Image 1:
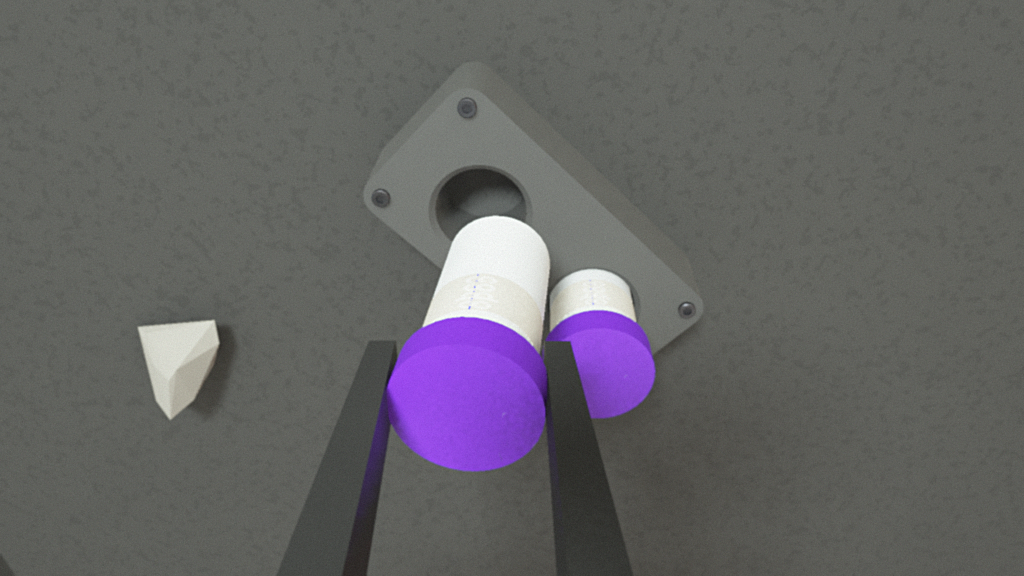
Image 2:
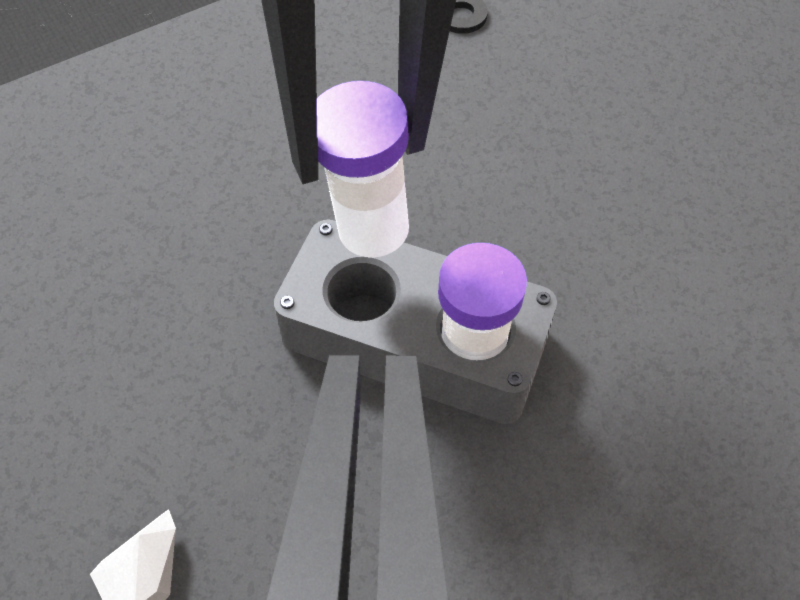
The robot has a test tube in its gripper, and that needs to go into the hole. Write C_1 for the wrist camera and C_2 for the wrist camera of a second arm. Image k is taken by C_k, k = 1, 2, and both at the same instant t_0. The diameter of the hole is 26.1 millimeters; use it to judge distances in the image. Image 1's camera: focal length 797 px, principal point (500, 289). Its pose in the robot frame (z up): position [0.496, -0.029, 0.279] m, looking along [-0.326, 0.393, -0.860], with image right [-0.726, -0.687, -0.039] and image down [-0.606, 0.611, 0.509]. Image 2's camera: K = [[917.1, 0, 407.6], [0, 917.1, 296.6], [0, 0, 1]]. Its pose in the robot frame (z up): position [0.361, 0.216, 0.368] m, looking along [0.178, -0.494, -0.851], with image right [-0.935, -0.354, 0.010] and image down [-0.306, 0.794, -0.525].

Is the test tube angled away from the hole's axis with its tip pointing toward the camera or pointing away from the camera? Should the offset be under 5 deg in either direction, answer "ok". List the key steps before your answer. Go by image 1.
If it were straight, the test tube would be seen about 29° from end-on
It's seen about 29° from end-on
Its tail end leans 29 - 29 = 0°
Final answer: ok
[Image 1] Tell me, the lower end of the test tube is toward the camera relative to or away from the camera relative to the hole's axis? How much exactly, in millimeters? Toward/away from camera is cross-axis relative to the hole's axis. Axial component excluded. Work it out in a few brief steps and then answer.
Image 1: tip at (499, 260), hole at (480, 213)
Image 2: tip at (373, 229), hole at (361, 289)
Let g be the gap along the axis, d the offset away from image 1's camera, and s the offset to the right in image 1
s ≈ 6.4 mm
In image 1 it looks 10.5 mm out along the axis: 0.43 g + 0.9 d - 0.03 s = 10.5
In image 2 it looks 20.6 mm out along the axis: 0.53 g - 0.83 d + 0.18 s = 20.6
Solving: g = 31.6 mm, d = -3.2 mm
Final answer: Toward, 3.2 mm
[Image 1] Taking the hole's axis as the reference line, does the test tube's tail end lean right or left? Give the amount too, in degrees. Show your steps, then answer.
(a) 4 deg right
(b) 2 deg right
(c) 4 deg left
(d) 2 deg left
Tip at (499, 260)
50 mm back along its center line: (470, 384)
If it were straight, that would be at (489, 384)
The difference has a component of 18.3 px left
At about 5.21 px/mm, that's 18.3 / 5.21 = 3.5 mm
Its tail end leans asin(3.5 / 50) = 4° that way, so its tip points right
Final answer: c
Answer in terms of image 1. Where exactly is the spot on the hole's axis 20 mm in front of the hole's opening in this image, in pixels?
(475, 246)
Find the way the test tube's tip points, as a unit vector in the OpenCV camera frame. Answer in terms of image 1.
[0.11, -0.51, 0.85]
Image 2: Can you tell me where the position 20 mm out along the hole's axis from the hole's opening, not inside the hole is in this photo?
(359, 259)
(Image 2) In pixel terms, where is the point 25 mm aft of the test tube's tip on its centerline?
(367, 186)
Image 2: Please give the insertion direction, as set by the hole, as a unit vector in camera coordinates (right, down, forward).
[-0.01, 0.53, 0.85]
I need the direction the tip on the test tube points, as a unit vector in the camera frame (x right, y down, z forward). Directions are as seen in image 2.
[0.05, 0.50, 0.86]
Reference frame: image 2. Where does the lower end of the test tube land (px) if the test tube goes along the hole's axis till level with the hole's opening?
(375, 278)
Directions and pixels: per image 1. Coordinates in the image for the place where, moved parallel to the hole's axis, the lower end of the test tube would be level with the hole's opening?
(504, 206)
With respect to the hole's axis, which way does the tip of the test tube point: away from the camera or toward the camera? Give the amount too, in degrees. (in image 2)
Away, 1 deg
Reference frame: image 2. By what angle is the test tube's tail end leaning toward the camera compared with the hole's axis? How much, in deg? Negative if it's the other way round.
1
